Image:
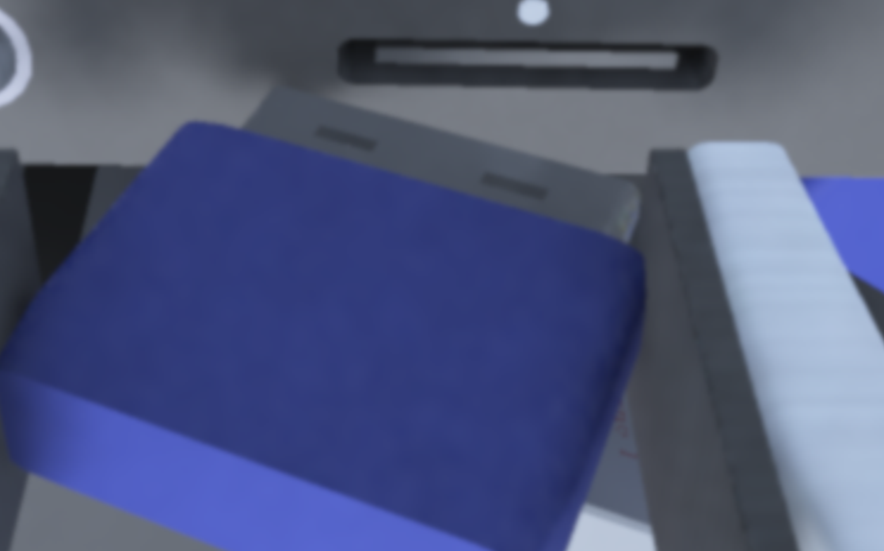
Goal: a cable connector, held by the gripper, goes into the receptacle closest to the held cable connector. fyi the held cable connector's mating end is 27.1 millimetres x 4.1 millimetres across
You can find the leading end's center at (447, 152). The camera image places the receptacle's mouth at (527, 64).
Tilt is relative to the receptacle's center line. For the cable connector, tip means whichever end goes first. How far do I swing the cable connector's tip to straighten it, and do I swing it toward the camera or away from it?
4°, toward the camera
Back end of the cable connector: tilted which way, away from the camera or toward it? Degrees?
Toward the camera, 4°
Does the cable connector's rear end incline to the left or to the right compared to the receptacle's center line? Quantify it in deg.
left, 23 degrees
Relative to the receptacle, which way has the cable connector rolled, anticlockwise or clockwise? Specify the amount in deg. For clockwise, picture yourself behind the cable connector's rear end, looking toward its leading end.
anticlockwise, 1 degree
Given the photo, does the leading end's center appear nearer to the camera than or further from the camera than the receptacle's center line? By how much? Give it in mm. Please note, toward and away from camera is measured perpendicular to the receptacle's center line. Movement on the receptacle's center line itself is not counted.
further, 1.5 mm
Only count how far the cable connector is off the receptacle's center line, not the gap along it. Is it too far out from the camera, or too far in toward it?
Too far out from the camera, 1.5 mm.
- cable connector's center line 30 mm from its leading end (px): (243, 494)
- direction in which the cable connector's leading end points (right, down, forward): [0.39, -0.51, 0.77]
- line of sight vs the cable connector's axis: 44 degrees
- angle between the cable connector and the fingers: 23 degrees
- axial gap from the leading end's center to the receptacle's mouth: 6.9 mm
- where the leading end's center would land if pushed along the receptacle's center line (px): (443, 88)
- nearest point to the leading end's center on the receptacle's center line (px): (535, 127)
